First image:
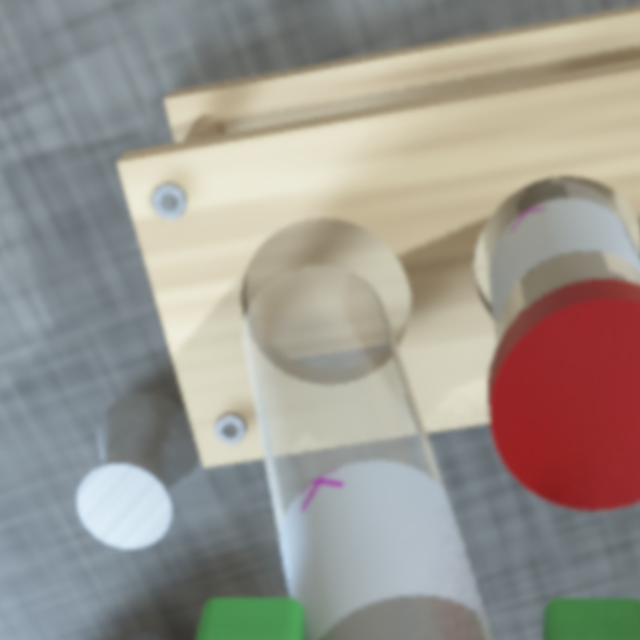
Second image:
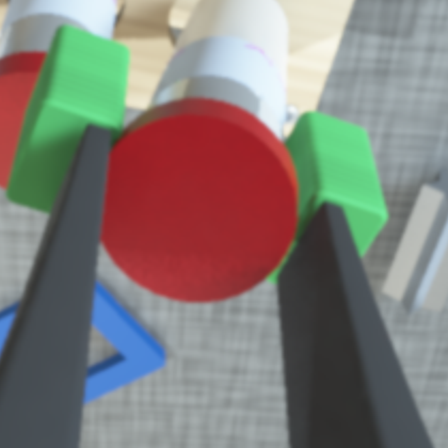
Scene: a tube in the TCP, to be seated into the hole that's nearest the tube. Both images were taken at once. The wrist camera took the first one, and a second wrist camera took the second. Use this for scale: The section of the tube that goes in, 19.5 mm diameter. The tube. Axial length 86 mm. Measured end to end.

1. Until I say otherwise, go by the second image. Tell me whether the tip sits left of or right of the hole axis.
right
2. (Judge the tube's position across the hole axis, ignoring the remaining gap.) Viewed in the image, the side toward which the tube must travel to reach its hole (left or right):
Left
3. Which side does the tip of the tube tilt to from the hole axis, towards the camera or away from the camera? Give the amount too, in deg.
16° away
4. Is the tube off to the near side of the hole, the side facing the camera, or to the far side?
near
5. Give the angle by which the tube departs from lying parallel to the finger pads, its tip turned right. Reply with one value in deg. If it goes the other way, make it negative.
11
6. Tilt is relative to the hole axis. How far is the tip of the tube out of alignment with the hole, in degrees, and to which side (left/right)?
4 degrees, right
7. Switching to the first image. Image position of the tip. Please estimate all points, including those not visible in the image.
x=315, y=328
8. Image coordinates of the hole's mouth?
x=326, y=304
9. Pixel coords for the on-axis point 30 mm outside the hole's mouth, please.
x=311, y=390
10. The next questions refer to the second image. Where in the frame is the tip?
x=237, y=32
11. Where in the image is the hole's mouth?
x=226, y=27
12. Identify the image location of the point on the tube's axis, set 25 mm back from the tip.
x=228, y=67
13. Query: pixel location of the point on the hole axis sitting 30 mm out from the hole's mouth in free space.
x=231, y=111
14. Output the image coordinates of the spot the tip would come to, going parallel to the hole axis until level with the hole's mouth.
x=236, y=22
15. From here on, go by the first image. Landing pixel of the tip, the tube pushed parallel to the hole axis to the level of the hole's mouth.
x=317, y=318
